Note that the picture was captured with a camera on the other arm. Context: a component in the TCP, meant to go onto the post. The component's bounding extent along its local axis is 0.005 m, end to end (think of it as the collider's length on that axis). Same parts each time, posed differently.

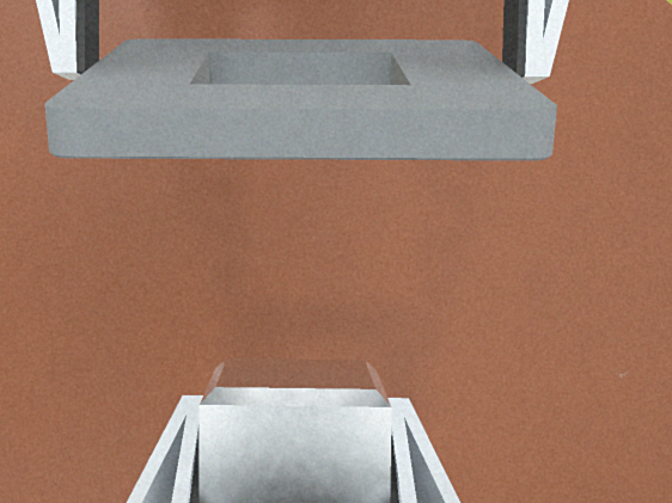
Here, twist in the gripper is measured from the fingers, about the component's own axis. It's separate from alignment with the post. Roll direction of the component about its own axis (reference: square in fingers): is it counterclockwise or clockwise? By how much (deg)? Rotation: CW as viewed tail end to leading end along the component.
0 degrees
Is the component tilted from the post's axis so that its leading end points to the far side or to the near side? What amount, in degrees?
Far side, 16 degrees
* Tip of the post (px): [295, 372]
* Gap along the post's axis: 3.5 cm

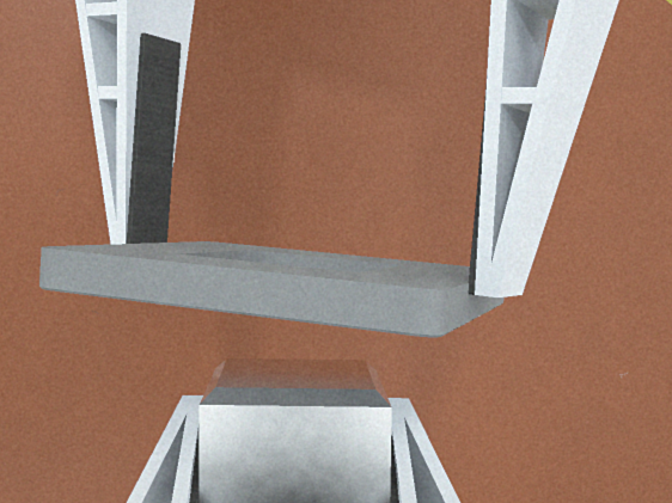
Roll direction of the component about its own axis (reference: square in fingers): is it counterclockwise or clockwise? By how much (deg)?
Counterclockwise, 12 degrees
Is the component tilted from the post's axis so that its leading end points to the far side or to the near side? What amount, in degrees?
Near side, 1 degree
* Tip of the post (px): [295, 372]
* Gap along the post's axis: 1.0 cm

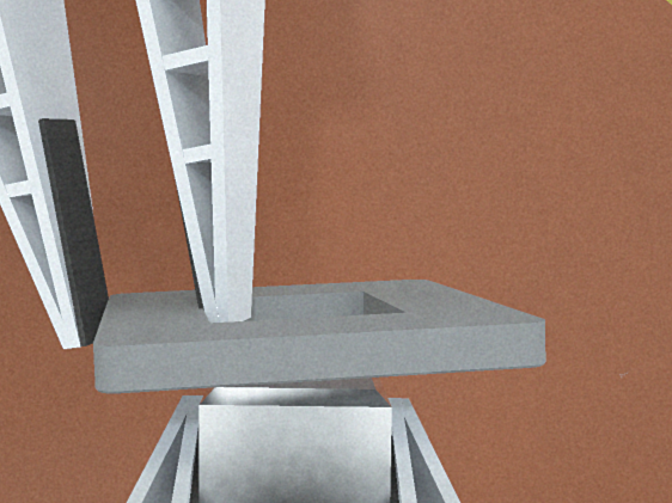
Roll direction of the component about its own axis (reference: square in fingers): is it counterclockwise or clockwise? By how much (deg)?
Counterclockwise, 27 degrees
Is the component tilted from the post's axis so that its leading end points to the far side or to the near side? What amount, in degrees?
0 degrees
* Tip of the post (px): [295, 372]
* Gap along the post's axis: 0.4 cm

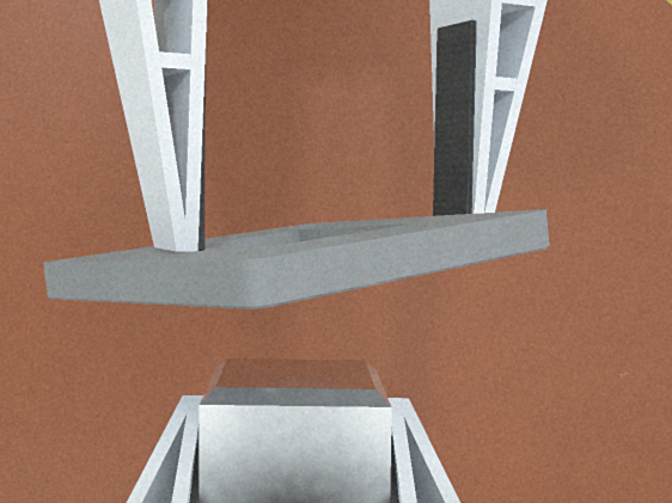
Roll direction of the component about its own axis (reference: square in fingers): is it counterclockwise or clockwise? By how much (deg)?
Counterclockwise, 12 degrees
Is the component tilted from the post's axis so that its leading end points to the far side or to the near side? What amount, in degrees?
0 degrees
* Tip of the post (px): [295, 372]
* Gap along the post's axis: 1.3 cm

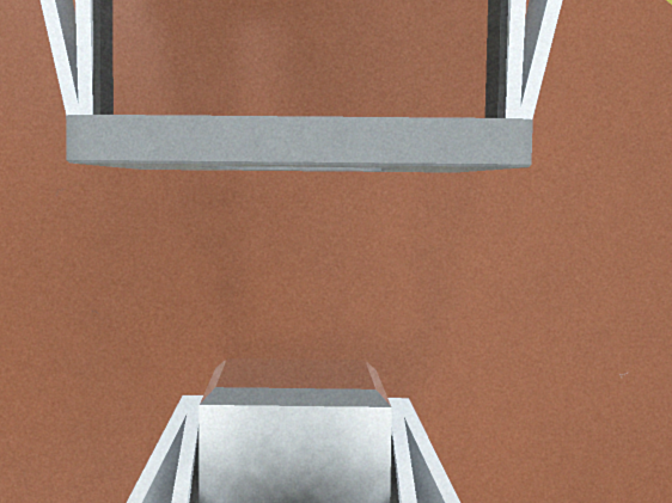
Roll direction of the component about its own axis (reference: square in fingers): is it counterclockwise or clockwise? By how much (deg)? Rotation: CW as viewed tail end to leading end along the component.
0 degrees
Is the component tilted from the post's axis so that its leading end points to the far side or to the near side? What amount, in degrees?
0 degrees
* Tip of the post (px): [295, 372]
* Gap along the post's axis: 2.8 cm

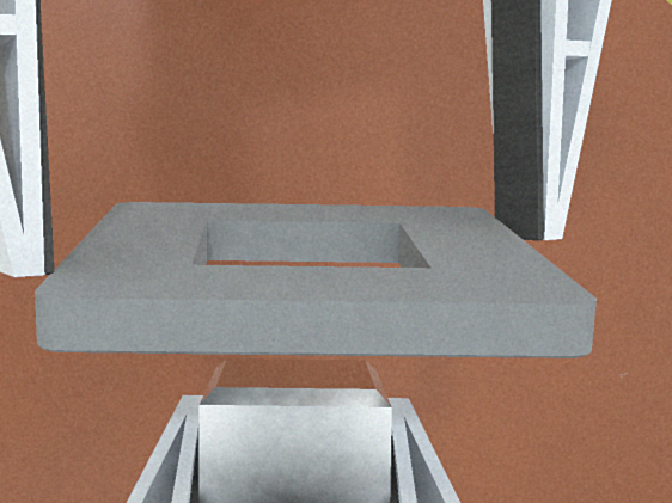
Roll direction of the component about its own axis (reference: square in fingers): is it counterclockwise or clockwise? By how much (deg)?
Clockwise, 25 degrees
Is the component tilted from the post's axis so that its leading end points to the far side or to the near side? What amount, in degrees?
Far side, 8 degrees
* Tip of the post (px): [295, 372]
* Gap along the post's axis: 1.4 cm

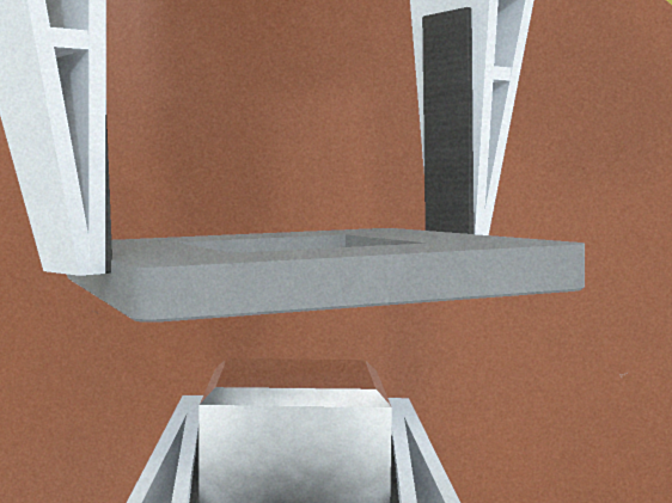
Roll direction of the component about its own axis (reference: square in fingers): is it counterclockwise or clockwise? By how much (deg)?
Clockwise, 19 degrees
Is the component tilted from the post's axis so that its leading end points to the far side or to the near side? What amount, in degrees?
0 degrees
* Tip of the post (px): [295, 372]
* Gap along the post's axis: 1.3 cm

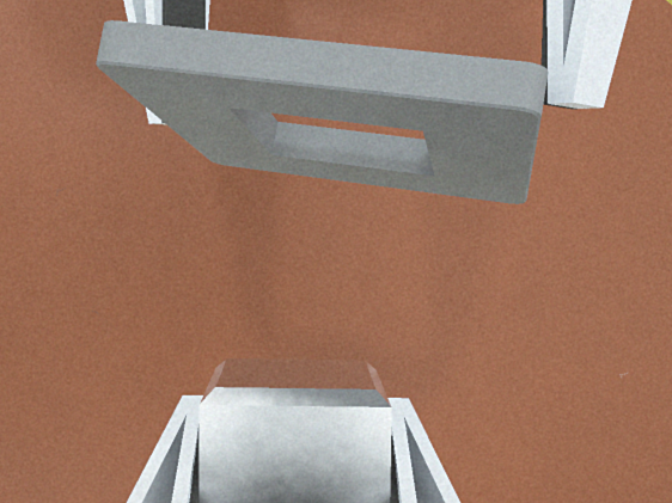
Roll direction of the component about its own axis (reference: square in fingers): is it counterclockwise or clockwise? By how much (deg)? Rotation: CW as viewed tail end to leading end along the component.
Counterclockwise, 27 degrees
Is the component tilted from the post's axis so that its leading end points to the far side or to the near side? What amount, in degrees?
Near side, 11 degrees
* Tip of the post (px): [295, 372]
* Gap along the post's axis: 3.1 cm
